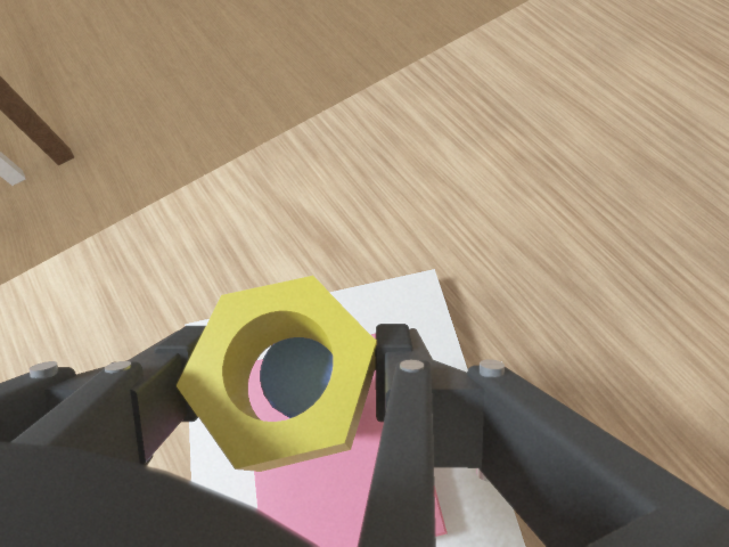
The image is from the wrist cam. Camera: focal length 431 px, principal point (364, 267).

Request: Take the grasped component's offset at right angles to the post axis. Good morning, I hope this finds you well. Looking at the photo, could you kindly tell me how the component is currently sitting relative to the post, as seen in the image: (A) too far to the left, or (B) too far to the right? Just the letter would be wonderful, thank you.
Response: A
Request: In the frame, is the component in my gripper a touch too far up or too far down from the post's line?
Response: down
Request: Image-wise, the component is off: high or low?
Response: Low
